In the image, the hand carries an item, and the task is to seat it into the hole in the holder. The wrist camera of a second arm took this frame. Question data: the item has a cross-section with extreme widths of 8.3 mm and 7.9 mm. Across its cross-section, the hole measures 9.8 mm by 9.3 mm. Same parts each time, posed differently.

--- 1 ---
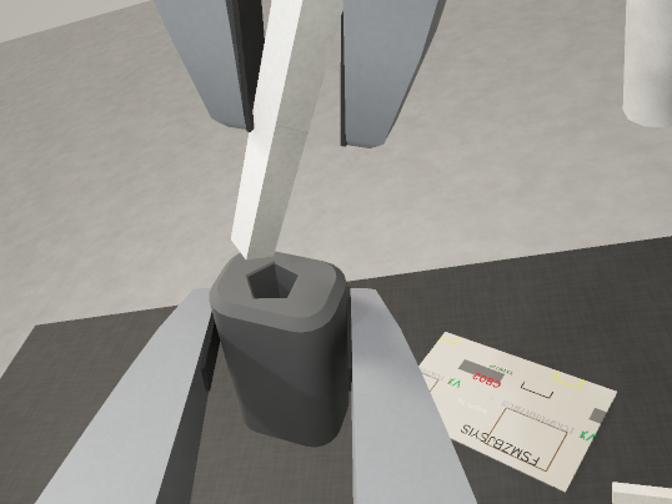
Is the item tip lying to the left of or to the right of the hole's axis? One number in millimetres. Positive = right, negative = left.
-2

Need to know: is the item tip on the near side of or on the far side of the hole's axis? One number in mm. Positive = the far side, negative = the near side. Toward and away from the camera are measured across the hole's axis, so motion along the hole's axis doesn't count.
3

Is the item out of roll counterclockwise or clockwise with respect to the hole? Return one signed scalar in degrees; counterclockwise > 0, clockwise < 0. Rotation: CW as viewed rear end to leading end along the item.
20

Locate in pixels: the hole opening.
(272, 280)

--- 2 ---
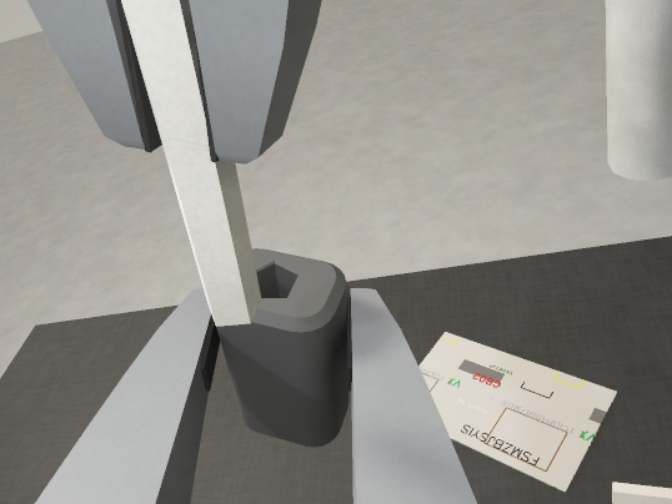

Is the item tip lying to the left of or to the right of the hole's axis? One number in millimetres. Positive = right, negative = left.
-7

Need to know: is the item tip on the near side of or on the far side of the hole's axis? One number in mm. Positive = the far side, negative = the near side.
-16

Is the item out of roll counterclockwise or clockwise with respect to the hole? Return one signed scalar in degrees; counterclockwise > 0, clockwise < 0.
5

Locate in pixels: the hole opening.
(272, 280)

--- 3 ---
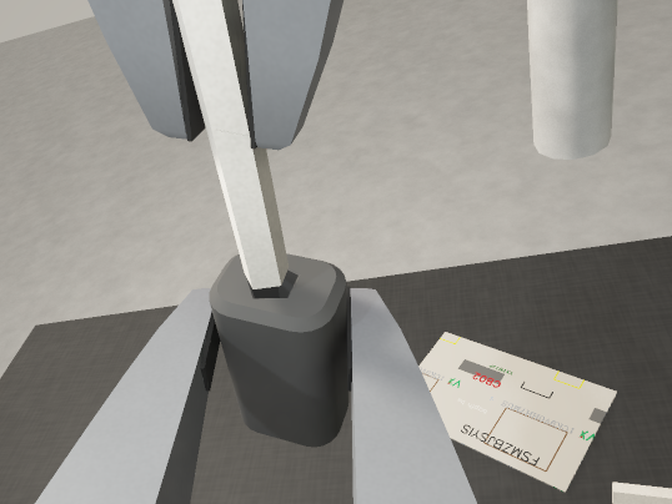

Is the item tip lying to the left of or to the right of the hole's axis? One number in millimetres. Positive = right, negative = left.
-1

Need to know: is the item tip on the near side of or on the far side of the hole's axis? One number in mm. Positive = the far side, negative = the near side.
-1

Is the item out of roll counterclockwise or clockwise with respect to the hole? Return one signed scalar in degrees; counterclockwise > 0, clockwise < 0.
6

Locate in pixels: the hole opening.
(272, 280)

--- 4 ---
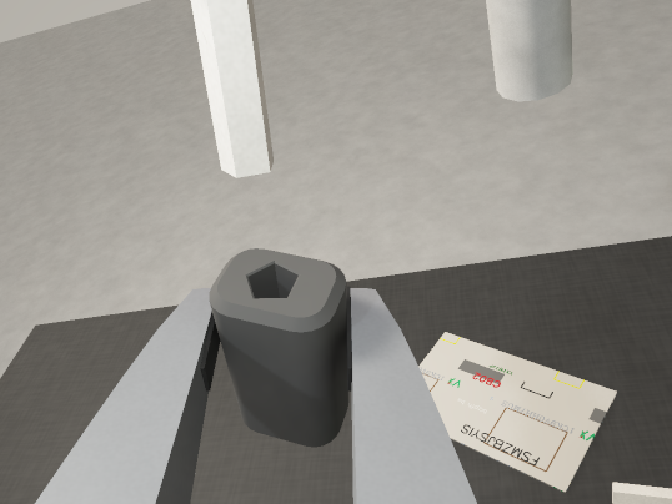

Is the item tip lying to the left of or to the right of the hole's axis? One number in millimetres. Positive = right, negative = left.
-1

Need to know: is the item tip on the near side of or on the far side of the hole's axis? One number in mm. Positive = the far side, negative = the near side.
-1

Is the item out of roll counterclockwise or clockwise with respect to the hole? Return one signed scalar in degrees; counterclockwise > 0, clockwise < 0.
18

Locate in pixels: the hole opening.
(272, 280)

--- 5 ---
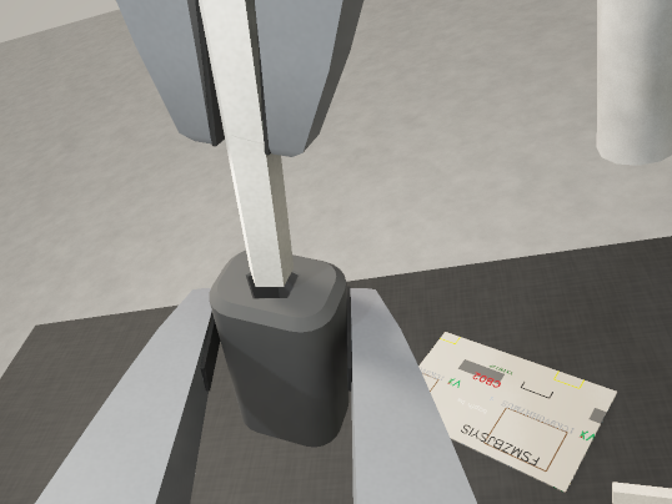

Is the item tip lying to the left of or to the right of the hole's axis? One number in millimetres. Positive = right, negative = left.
0

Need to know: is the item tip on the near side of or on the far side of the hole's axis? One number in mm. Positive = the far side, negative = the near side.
0

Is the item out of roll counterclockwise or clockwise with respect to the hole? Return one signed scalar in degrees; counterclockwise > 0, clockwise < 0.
0

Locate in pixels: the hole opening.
(272, 280)

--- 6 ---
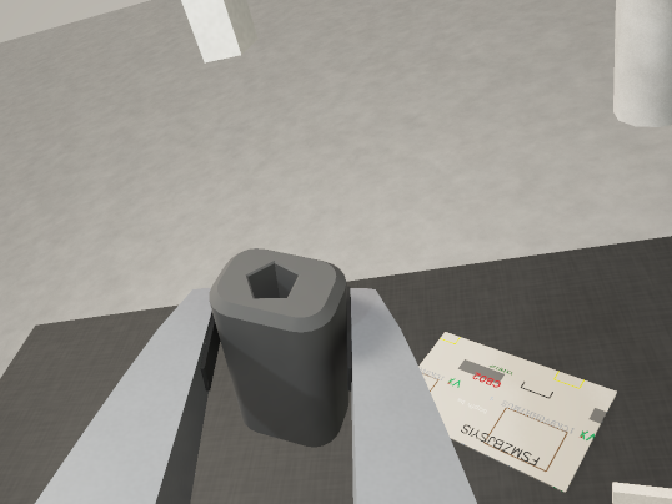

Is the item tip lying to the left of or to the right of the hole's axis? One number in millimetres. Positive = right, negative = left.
-1

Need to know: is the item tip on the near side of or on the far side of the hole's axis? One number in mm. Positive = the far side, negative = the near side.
1

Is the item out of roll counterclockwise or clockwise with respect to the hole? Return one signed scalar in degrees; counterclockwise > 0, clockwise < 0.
-2

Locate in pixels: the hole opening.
(272, 280)

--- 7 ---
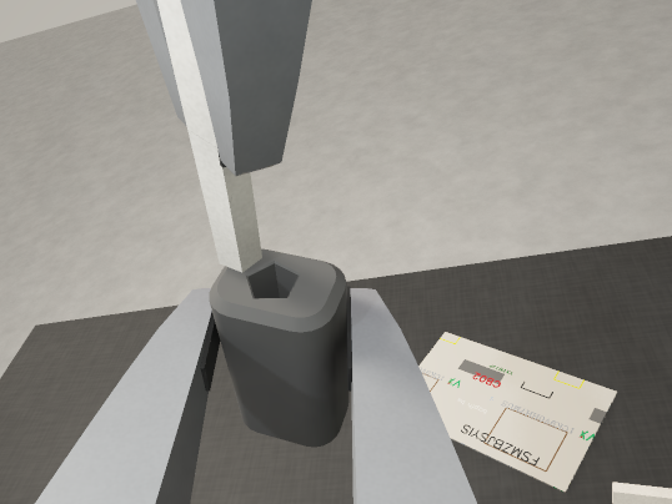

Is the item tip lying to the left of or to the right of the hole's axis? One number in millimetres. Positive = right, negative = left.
-5

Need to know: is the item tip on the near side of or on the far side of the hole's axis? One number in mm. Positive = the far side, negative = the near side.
7

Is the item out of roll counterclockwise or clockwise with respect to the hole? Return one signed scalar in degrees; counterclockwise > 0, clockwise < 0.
-26

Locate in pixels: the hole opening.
(272, 280)

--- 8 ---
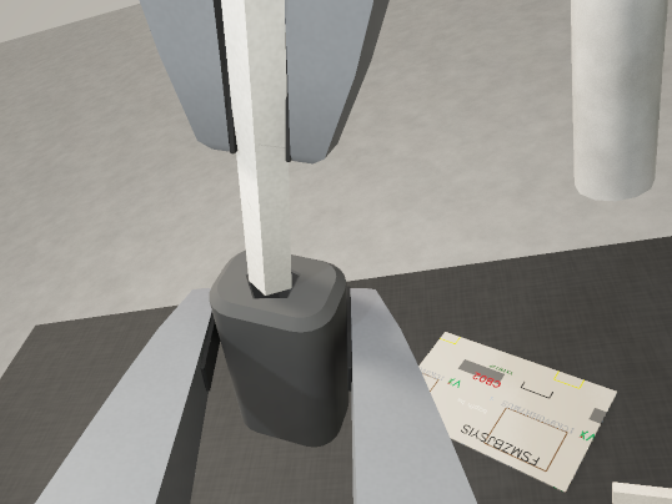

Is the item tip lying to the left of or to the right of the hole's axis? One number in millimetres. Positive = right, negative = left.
0

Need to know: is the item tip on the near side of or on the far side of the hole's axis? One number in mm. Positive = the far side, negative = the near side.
0

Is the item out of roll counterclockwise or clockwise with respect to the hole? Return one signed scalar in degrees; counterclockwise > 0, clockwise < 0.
24

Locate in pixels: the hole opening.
(272, 280)
